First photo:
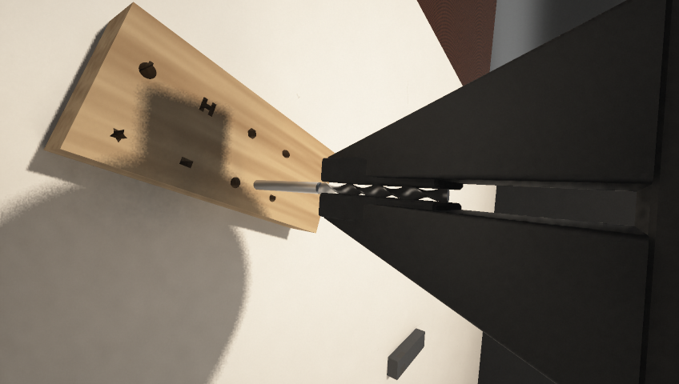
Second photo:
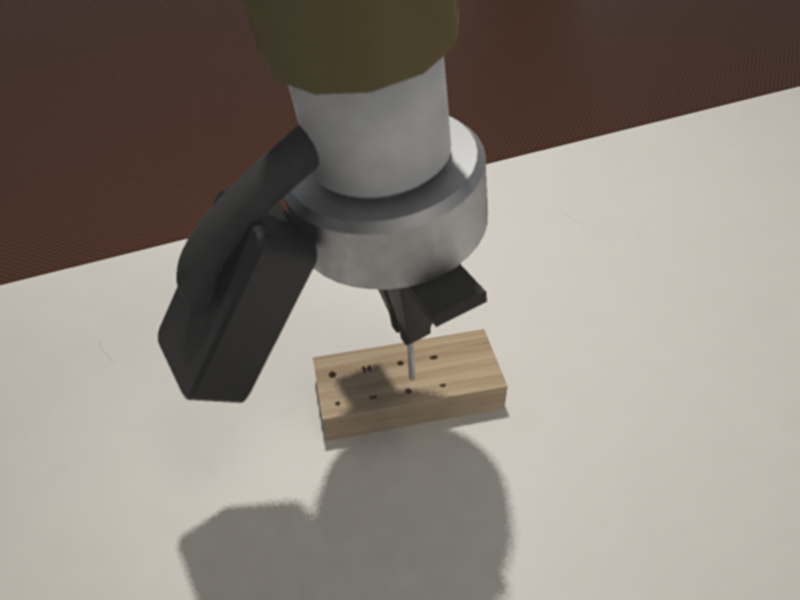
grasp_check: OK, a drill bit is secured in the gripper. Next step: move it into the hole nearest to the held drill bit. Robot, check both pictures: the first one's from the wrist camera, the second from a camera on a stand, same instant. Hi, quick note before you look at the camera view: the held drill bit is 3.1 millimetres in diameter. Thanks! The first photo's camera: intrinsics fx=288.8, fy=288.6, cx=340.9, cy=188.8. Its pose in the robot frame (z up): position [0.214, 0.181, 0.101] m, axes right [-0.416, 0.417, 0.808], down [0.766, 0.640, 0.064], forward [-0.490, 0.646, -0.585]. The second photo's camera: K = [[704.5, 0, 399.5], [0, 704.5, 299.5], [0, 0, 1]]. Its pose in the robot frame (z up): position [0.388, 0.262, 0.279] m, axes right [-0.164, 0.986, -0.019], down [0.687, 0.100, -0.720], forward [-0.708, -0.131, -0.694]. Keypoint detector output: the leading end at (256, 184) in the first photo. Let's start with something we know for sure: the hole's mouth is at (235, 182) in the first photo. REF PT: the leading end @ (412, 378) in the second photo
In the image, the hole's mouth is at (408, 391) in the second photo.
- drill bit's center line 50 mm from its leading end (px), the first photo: (402, 192)
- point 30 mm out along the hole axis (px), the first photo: (302, 188)
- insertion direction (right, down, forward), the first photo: [-0.81, -0.06, 0.59]
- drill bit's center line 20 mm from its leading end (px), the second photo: (410, 349)
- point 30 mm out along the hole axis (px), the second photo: (407, 348)
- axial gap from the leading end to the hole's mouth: 8.3 mm
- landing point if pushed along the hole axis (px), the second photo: (412, 389)
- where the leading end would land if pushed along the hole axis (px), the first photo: (241, 183)
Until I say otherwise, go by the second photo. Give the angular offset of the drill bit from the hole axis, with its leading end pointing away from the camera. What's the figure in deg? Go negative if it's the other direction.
-1
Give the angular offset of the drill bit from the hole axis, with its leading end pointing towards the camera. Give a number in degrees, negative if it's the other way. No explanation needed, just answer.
1
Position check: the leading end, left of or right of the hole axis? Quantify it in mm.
right, 2.0 mm
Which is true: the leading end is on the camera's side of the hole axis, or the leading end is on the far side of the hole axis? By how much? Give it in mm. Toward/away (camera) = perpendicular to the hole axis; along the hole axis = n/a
far side, 0.9 mm
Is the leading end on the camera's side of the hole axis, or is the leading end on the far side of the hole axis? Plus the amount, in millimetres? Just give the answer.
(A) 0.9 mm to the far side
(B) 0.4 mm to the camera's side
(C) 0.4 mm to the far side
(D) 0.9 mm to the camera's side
A
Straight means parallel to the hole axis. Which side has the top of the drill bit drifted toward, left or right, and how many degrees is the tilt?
Left, 2°
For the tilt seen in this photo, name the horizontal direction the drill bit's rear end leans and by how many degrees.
Left, 2°
